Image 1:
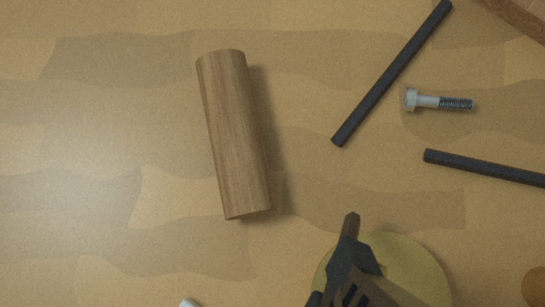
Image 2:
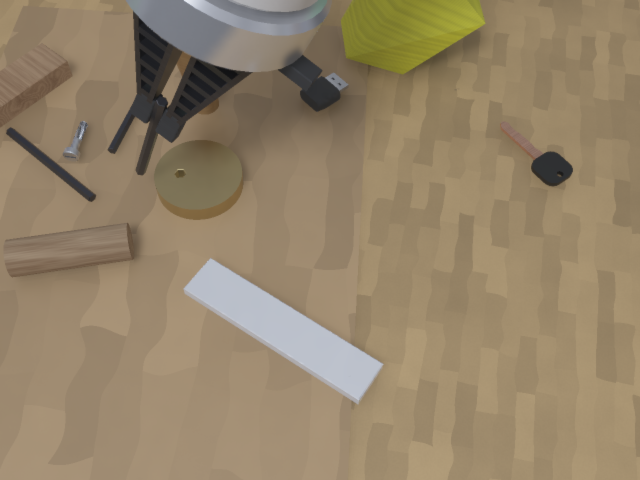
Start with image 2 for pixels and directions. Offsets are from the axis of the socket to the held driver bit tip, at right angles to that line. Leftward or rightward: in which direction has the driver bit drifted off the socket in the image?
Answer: Leftward
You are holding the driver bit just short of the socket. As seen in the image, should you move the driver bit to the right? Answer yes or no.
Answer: Yes
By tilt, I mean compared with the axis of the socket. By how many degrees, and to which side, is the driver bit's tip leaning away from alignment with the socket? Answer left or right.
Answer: 14.6 degrees, left
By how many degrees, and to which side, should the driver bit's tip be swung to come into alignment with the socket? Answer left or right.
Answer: 14.6 degrees, right
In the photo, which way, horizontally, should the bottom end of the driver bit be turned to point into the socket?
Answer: Right
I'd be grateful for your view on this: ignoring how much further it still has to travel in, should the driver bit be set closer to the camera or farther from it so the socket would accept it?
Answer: farther
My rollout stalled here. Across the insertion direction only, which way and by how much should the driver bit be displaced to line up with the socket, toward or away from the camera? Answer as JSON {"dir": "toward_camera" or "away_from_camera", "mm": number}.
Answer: {"dir": "away_from_camera", "mm": 3.7}
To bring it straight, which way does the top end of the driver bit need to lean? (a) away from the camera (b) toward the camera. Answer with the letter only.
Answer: a
